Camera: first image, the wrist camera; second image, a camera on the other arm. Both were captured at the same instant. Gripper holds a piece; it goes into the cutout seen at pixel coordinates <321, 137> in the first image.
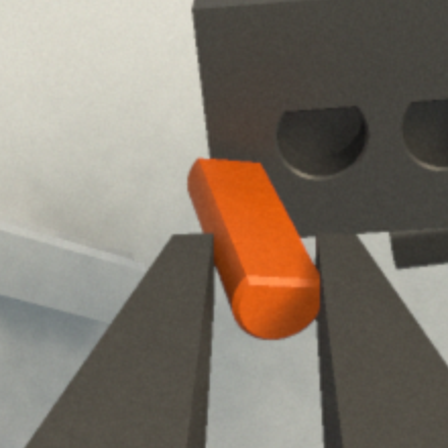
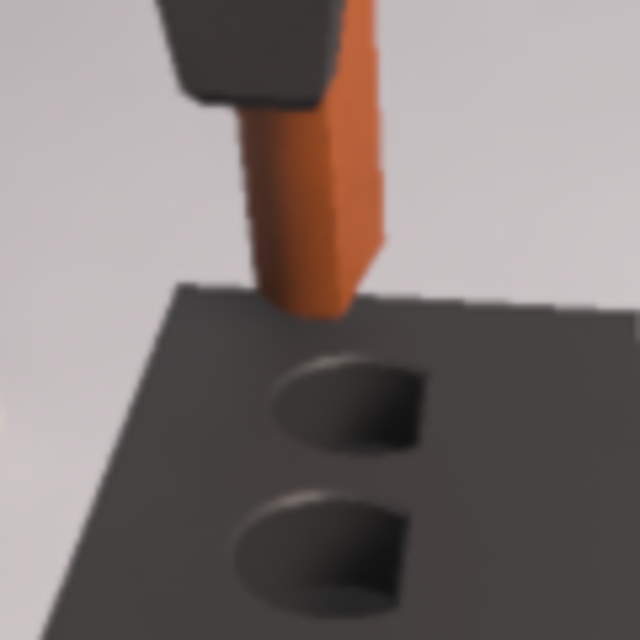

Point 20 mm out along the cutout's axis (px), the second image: x=368, y=142
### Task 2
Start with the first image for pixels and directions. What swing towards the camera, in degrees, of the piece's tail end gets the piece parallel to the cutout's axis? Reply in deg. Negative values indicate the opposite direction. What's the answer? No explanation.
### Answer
1
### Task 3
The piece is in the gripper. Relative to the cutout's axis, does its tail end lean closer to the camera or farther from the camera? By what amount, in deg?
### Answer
Farther, 1°
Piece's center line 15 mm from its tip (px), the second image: x=314, y=118
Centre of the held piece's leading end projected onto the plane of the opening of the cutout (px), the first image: x=225, y=171
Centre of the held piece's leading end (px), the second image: x=325, y=276
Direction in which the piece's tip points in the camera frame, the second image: [0.09, 0.74, 0.66]
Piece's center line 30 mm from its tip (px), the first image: x=274, y=291
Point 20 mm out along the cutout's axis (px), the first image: x=329, y=201
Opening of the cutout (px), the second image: x=362, y=403
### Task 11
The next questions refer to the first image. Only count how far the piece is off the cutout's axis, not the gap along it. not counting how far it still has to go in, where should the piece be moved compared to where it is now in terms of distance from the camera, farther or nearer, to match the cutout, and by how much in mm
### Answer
nearer, 5.2 mm
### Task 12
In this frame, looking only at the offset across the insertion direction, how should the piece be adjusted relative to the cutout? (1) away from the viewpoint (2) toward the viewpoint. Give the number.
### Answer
2
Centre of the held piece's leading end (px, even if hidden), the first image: x=224, y=178
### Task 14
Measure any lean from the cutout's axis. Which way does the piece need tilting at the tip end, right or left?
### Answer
Right
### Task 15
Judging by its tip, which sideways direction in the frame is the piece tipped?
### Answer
Left
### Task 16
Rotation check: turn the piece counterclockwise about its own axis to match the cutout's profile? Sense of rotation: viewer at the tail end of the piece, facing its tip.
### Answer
Yes
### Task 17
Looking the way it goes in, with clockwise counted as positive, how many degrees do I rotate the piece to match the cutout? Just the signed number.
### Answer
-16
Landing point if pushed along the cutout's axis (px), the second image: x=325, y=303
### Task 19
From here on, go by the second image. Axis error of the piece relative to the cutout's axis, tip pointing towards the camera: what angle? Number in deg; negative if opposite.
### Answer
-13
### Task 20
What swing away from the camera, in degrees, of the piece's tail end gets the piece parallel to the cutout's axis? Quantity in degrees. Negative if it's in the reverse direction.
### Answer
13
